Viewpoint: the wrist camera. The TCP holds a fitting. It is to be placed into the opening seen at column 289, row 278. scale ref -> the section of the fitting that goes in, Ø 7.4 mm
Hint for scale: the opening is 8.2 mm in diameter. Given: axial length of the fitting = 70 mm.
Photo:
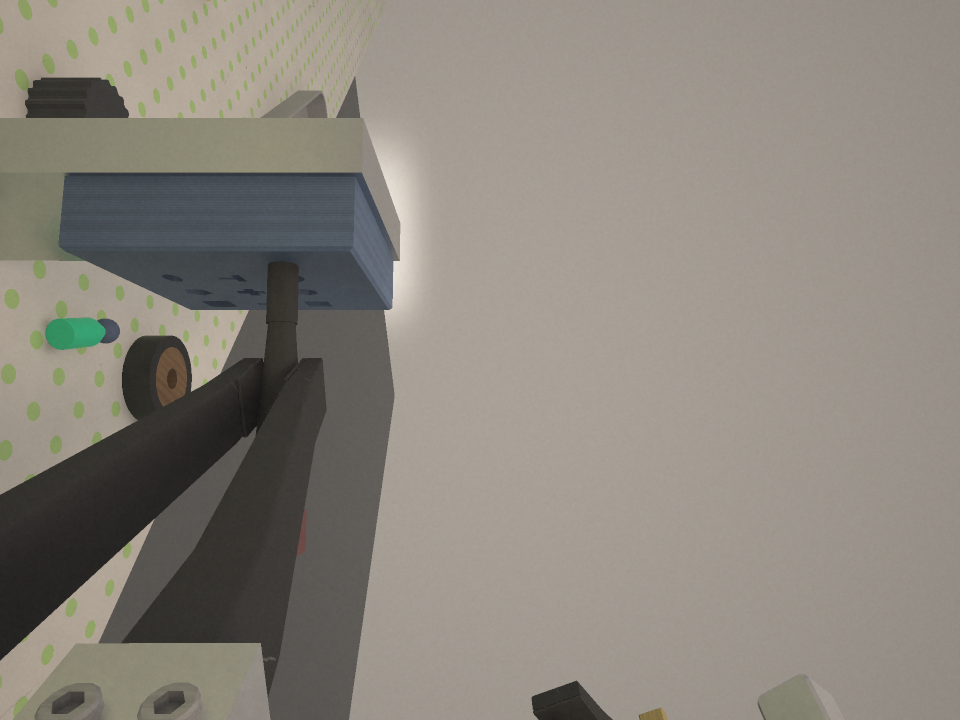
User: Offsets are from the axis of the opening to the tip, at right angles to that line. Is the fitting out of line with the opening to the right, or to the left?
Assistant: left
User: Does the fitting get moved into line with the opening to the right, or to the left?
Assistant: right
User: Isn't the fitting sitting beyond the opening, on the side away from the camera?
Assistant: No
